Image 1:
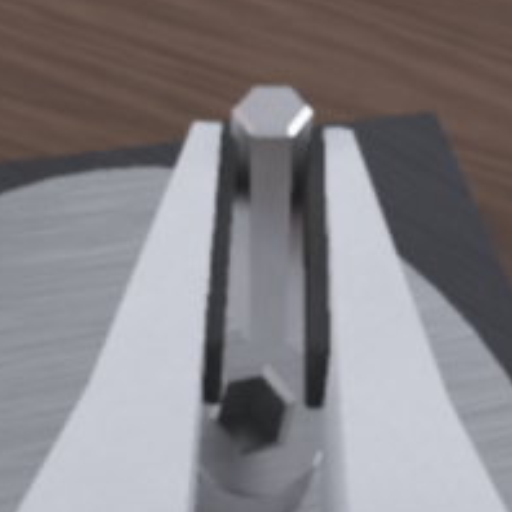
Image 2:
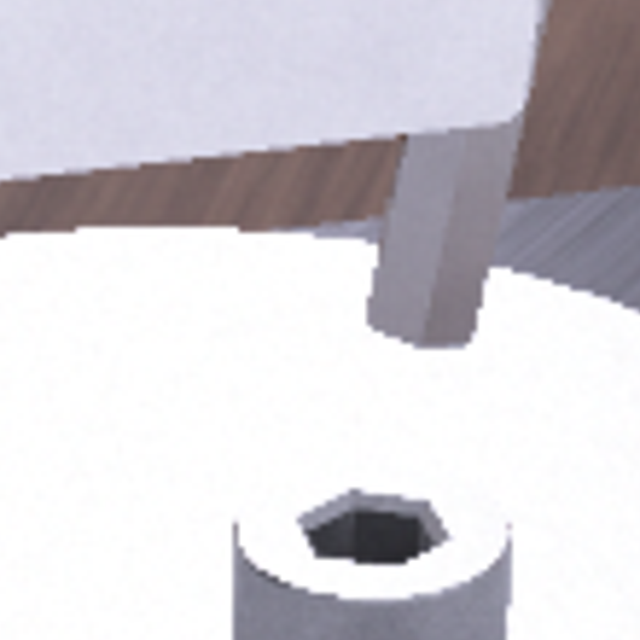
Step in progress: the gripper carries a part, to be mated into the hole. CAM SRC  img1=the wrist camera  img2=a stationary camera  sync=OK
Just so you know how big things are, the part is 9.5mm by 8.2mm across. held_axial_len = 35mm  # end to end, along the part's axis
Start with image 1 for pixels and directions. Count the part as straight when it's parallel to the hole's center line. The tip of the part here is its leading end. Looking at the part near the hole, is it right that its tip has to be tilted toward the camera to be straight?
No
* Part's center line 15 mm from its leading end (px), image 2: (458, 145)
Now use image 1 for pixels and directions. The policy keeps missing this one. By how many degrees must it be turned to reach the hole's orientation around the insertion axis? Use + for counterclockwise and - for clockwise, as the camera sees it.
16°
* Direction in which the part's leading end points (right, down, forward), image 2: [-0.15, 0.89, 0.44]
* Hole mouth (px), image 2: (372, 528)
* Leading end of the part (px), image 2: (417, 330)
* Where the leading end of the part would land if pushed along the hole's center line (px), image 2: (412, 523)
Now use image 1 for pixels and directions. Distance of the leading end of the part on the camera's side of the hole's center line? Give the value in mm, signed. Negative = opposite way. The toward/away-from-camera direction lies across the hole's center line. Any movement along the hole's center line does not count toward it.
-2.8
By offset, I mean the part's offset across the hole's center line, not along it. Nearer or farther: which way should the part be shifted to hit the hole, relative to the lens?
Nearer
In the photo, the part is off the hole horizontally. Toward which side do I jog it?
The right side
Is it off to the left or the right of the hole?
left
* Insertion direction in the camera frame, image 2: [0.04, 0.83, 0.56]
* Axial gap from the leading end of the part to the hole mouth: 16.9 mm
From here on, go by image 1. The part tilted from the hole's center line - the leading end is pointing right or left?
Right
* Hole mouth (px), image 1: (253, 407)
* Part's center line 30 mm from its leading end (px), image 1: (271, 142)
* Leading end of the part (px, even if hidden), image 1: (267, 319)
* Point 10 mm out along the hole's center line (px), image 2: (375, 415)
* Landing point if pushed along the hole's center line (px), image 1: (248, 383)
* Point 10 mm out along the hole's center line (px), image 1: (264, 370)
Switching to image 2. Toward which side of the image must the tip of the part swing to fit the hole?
Right
